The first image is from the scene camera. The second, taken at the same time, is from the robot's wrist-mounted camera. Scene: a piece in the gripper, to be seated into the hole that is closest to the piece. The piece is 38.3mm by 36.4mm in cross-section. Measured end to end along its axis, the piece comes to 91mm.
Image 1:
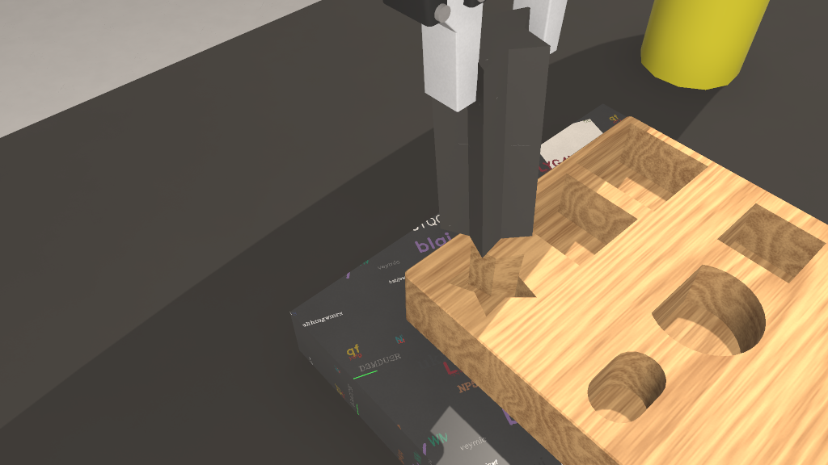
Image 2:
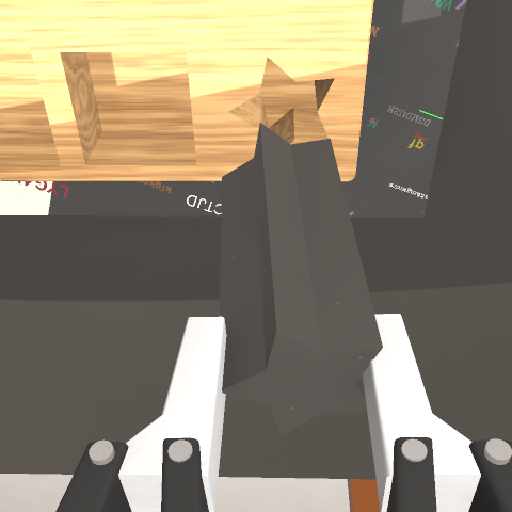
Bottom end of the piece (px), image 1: (487, 221)
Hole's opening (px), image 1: (492, 278)
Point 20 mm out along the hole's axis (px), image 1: (496, 249)
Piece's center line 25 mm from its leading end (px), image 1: (487, 179)
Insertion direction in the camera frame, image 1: [0.00, 0.67, 0.74]
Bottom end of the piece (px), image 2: (281, 173)
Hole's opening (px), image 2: (285, 111)
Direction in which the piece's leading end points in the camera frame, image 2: [-0.03, -0.68, 0.74]
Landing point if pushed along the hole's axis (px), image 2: (281, 132)
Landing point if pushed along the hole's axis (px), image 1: (482, 266)

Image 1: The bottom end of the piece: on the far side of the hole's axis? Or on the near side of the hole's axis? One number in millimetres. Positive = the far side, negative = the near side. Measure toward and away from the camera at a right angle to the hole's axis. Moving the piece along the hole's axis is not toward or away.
+6

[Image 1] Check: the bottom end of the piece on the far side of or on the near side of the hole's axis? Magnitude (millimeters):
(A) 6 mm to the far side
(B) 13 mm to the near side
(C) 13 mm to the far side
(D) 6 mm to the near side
A

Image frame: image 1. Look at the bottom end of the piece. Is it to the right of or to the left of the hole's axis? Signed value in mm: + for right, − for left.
-5

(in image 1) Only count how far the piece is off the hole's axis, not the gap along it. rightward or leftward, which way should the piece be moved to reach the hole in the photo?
rightward

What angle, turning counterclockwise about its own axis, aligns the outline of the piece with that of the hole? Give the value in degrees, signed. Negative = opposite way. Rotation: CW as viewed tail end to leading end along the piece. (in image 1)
-2.1

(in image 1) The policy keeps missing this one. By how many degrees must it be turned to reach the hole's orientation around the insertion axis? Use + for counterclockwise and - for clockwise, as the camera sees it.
-2.1°

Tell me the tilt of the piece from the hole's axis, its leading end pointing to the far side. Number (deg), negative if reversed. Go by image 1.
+1.9

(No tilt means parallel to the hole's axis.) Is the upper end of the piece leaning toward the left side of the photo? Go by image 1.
Yes

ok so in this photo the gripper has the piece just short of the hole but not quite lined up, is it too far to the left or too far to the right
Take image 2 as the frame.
too far to the left
